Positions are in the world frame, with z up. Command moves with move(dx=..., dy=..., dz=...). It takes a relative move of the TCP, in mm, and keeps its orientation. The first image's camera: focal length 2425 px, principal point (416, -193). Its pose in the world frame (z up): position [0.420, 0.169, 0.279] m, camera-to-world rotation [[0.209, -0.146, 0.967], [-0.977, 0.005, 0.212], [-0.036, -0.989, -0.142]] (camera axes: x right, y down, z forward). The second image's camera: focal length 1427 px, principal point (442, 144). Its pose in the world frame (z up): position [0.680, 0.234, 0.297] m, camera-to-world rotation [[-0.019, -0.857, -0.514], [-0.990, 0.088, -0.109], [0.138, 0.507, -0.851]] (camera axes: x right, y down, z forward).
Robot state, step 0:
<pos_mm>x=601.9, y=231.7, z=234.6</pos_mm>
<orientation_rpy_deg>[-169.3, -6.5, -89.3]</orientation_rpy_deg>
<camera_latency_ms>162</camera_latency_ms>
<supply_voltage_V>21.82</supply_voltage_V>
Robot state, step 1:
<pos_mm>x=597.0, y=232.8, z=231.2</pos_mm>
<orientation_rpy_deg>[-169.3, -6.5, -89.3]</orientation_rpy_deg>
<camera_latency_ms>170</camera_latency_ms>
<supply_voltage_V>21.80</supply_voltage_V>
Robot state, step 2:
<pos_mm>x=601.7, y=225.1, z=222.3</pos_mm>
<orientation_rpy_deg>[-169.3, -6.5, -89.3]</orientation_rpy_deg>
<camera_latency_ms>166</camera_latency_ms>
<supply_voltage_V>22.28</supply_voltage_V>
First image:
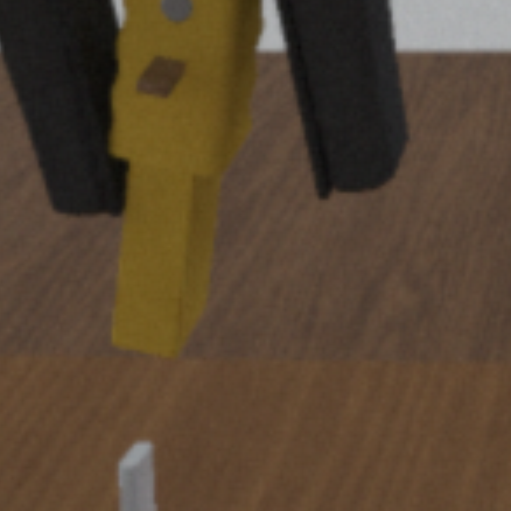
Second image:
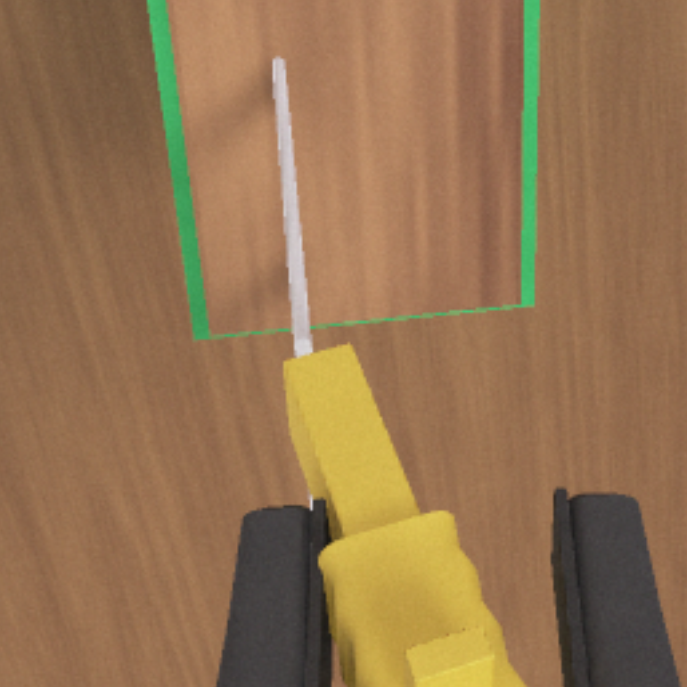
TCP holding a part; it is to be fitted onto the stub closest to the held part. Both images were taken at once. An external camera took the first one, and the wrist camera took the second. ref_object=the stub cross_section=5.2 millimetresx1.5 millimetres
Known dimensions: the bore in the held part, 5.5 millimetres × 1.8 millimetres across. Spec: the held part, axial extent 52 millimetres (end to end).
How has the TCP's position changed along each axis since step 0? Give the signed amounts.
x=-0.2, y=-6.6, z=-12.3
